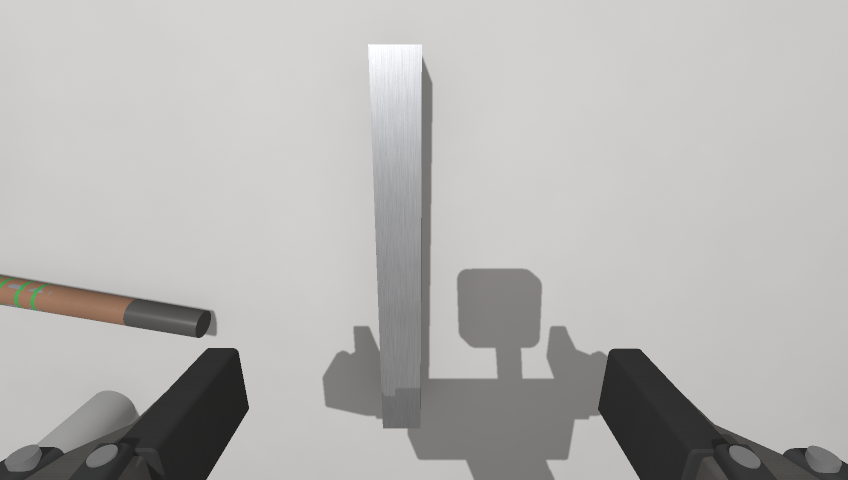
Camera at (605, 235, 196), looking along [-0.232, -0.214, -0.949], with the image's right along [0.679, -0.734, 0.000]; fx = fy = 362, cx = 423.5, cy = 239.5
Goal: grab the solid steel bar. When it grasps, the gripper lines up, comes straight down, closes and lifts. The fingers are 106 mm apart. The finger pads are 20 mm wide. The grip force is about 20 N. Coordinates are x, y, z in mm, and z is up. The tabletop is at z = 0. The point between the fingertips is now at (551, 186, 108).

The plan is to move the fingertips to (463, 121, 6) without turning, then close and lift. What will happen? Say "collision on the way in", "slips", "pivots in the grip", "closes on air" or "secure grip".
pivots in the grip

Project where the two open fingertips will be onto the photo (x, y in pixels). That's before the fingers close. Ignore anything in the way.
(324, 410) and (485, 410)

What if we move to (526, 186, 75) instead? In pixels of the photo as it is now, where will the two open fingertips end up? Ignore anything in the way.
(248, 361) and (513, 362)

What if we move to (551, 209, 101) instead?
(188, 321) and (543, 322)
